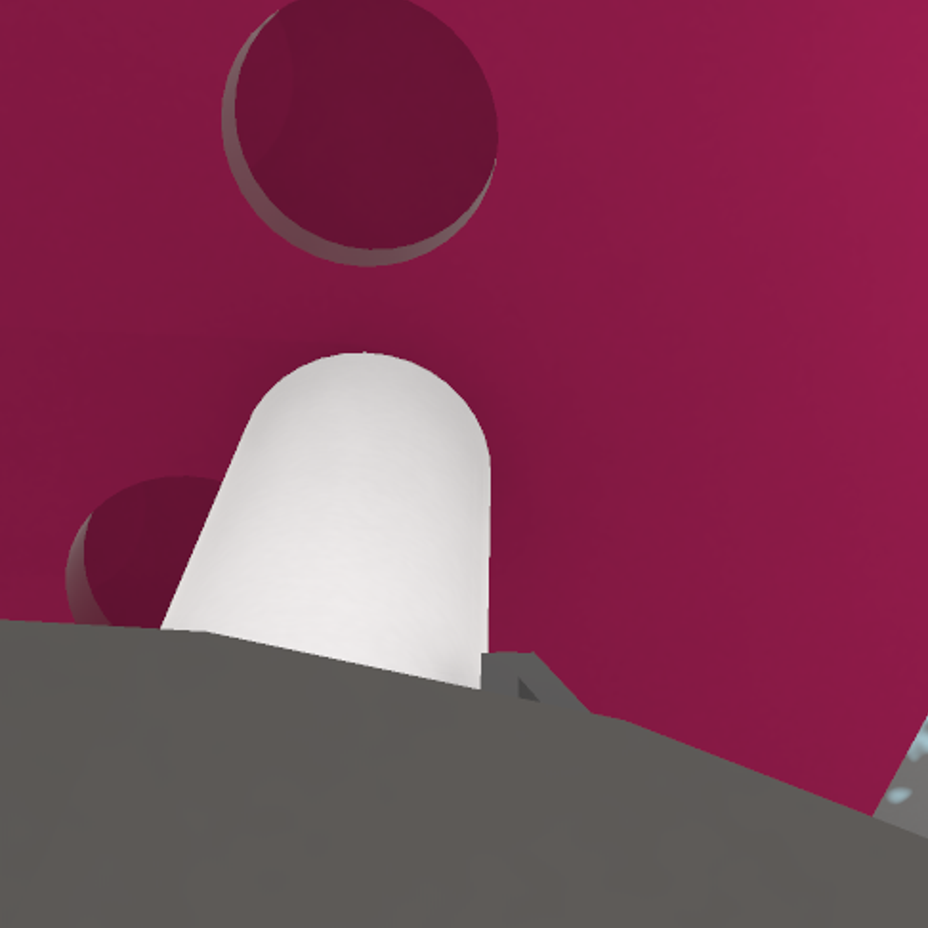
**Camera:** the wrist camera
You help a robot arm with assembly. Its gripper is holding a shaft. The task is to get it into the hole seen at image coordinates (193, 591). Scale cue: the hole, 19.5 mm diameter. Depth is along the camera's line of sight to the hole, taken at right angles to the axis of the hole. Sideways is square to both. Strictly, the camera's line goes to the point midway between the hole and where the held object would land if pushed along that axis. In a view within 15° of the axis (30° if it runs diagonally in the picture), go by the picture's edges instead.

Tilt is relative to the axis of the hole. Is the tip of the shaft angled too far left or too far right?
Too far left
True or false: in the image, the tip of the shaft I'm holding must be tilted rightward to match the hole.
True
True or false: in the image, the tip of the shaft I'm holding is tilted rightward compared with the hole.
False
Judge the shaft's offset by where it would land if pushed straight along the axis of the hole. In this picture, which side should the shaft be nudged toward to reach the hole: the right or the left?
It should be nudged toward the left.
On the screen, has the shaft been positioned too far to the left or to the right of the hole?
It has been positioned too far to the right.
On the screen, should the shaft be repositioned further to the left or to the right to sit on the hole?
It should be repositioned further to the left.
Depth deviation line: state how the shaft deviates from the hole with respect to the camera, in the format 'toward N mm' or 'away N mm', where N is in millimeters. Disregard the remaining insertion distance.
toward 15.6 mm
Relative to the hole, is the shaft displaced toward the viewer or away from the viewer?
Toward the viewer
